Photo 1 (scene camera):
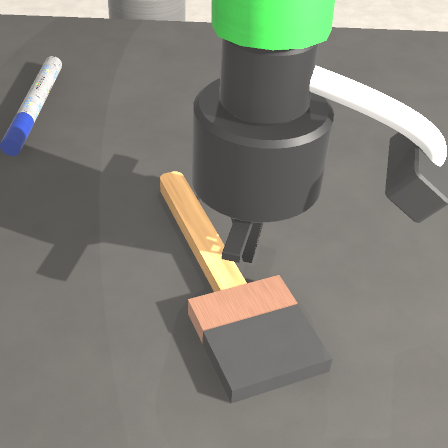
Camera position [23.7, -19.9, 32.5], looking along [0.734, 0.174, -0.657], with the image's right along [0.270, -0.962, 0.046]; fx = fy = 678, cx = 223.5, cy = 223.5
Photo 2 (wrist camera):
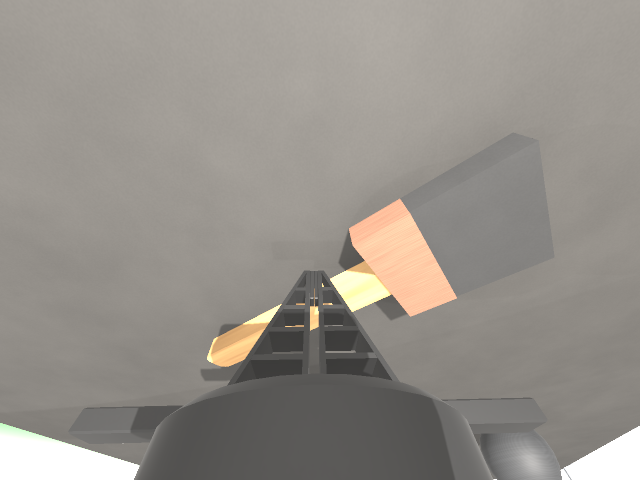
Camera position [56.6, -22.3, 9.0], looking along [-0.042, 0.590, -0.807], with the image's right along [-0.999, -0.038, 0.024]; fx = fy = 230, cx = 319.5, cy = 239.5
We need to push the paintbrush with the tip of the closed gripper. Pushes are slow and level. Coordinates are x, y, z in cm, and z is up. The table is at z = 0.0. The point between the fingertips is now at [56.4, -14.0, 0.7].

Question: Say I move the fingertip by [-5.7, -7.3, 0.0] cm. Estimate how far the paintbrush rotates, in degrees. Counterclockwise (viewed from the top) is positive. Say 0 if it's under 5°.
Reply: -38
